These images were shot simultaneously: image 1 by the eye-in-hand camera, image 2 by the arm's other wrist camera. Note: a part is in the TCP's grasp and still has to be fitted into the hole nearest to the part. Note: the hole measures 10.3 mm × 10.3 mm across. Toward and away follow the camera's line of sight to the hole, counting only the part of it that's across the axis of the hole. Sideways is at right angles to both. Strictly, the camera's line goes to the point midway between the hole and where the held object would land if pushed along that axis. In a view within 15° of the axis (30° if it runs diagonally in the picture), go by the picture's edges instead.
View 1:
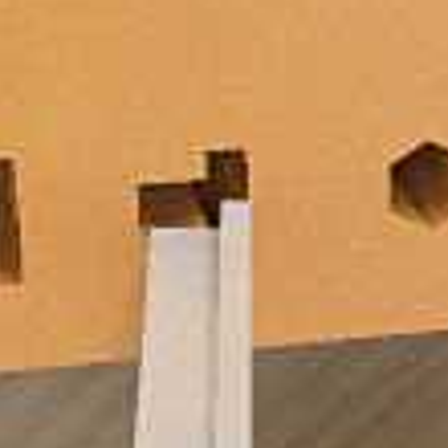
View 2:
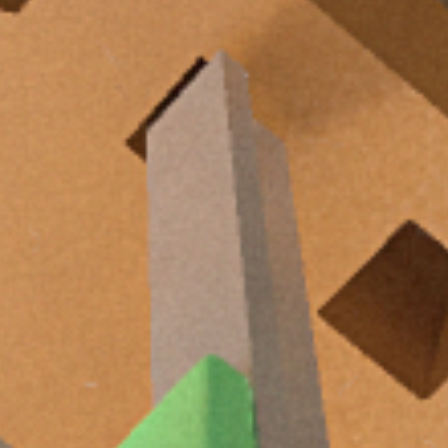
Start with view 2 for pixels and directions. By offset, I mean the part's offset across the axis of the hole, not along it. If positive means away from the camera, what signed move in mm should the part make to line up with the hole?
+3.0 mm
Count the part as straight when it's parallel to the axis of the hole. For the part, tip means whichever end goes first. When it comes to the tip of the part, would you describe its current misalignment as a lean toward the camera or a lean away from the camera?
Away
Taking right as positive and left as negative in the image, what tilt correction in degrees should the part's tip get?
11°
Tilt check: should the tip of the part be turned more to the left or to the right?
right
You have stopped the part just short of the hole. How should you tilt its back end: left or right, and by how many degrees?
Left, 11°
